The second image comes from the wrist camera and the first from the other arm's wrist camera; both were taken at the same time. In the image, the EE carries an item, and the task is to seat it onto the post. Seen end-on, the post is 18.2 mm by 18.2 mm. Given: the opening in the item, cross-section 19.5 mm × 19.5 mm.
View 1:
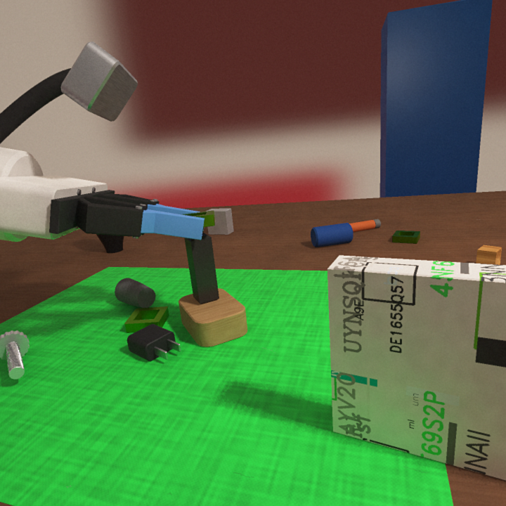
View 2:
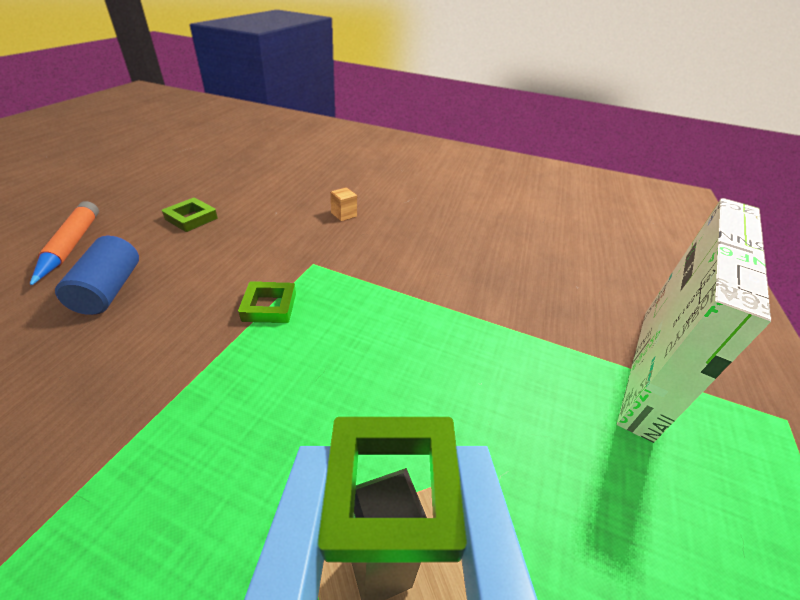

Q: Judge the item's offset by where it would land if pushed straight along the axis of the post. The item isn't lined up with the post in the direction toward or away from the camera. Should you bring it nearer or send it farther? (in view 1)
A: Farther
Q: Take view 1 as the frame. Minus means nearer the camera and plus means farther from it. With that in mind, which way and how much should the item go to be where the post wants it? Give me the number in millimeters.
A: +1 mm
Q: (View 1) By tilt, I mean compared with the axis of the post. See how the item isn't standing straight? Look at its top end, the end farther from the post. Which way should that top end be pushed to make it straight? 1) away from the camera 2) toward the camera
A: 2
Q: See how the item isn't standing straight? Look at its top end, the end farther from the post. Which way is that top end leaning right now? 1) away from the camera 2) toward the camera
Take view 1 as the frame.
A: 1
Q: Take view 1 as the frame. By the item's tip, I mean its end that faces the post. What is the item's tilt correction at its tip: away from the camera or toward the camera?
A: The tip needs 4° away from the camera.
